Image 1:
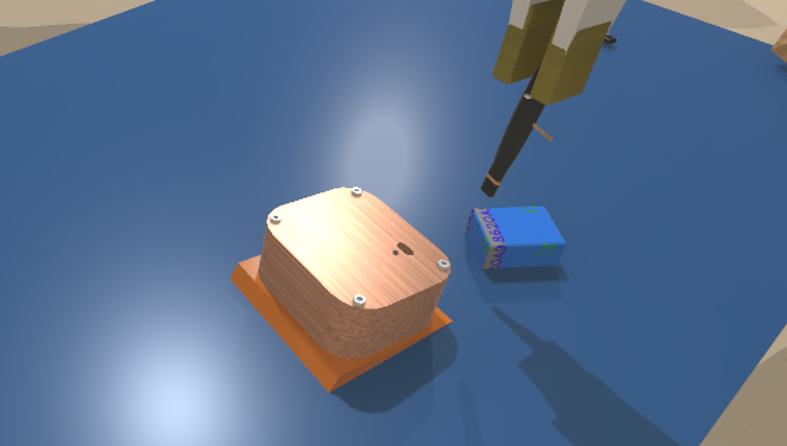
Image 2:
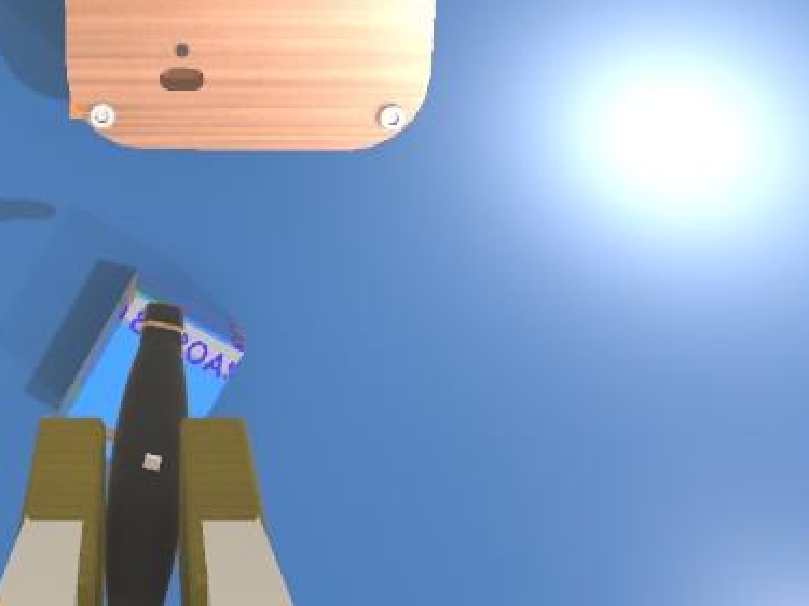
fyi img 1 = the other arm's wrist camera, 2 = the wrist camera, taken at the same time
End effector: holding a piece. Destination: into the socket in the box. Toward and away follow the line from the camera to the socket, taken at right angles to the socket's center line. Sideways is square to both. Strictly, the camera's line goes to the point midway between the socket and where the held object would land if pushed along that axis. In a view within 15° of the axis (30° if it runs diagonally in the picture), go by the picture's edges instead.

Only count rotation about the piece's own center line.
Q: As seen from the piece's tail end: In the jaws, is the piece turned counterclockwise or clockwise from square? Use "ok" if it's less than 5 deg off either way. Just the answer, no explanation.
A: Clockwise
